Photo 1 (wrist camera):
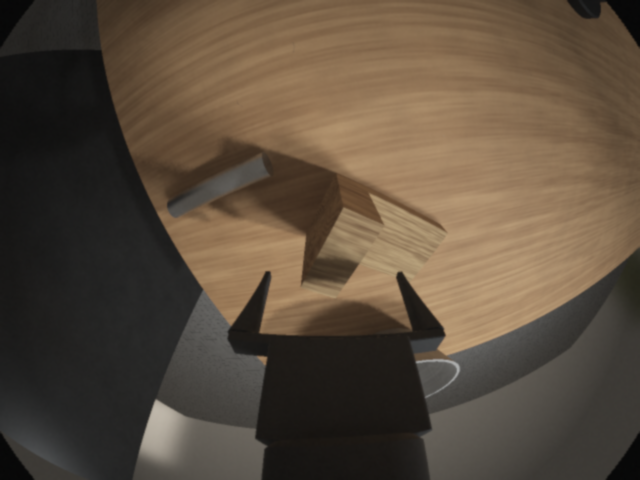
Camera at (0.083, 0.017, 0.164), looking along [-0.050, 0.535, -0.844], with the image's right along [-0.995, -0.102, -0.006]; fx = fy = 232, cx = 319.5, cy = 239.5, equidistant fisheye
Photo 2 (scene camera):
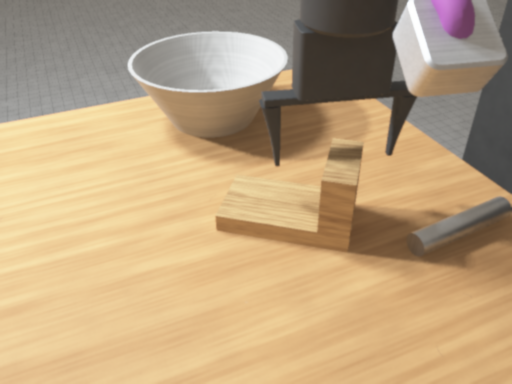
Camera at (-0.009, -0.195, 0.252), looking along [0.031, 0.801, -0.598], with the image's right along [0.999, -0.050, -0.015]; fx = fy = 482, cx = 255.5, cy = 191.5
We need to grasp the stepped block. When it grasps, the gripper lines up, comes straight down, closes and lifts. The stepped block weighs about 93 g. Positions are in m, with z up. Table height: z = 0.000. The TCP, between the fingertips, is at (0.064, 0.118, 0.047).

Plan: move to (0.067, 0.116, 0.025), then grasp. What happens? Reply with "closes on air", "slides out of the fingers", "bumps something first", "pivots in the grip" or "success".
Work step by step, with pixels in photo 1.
Open fingertips: (271, 253) and (385, 254)
Their height above the table: 0.025 m
Way in: clear.
The fingers overlap it by 0.037 m from their tips.
Width at the pads: 0.026 m
Once gripped, the pads press on it about 10° from head-on.
Weight: about 93 g
Center of mass: (363, 234), 0.034 m horizontally from the middle of where it's gripped
The pads can hold that.
Answer: success
